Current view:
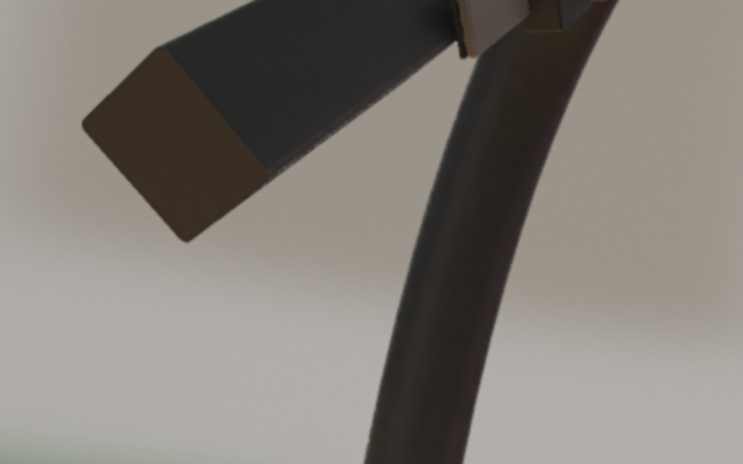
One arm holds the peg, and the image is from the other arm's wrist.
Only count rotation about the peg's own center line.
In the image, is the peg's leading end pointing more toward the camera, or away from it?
toward
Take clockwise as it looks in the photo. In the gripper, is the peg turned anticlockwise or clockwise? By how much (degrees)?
31 deg anticlockwise
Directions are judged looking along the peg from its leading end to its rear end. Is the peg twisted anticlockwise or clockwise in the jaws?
anticlockwise
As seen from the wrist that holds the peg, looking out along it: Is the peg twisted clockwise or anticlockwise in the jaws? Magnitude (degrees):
31 deg clockwise
